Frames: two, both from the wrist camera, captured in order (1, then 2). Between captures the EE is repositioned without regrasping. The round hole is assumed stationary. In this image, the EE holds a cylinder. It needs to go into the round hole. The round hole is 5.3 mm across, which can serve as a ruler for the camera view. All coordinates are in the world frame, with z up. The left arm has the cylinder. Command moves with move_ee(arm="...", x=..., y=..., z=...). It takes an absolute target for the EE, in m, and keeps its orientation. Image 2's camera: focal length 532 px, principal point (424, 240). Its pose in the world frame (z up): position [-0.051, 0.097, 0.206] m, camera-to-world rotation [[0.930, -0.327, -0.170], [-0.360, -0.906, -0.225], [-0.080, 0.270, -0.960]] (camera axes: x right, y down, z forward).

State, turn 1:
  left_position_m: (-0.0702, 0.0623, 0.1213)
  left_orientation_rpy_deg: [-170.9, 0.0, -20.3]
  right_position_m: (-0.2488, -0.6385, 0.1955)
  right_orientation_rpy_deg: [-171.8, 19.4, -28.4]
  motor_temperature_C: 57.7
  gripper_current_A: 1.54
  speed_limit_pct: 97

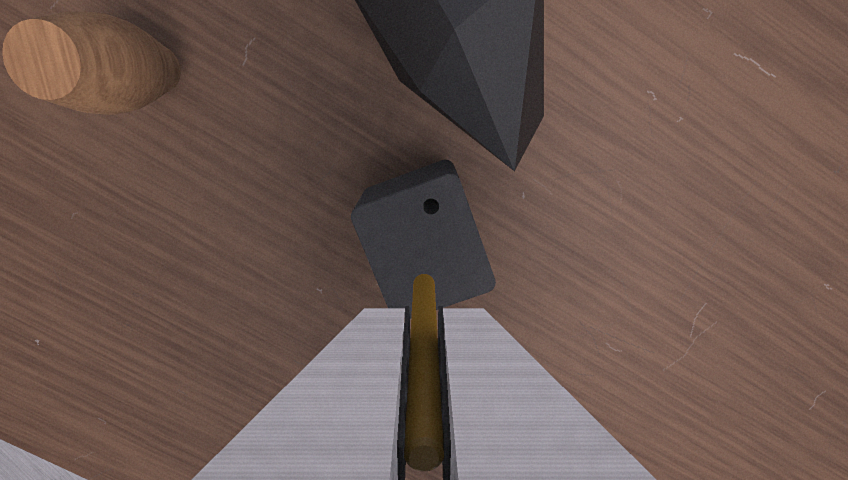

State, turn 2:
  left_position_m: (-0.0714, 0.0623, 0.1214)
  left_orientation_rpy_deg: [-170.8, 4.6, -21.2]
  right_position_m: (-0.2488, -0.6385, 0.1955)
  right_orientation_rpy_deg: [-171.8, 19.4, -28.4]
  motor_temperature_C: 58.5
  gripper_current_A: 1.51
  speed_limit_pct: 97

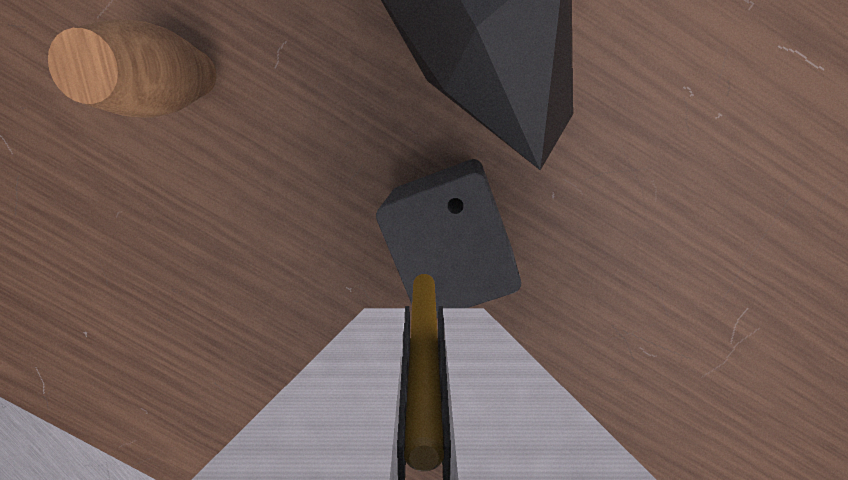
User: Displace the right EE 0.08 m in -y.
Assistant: move_ee(arm="right", x=-0.2488, y=-0.7185, z=0.1955)

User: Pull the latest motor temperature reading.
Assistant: 58.5 C

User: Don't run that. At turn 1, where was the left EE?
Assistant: (-0.0702, 0.0623, 0.1213)
